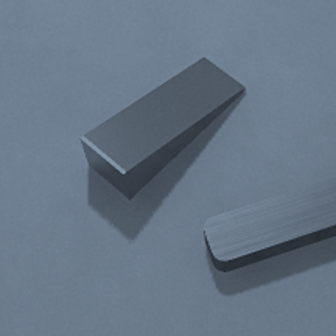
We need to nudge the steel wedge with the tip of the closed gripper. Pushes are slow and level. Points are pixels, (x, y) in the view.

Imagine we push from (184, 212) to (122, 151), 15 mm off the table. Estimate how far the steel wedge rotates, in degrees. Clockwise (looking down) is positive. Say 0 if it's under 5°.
21
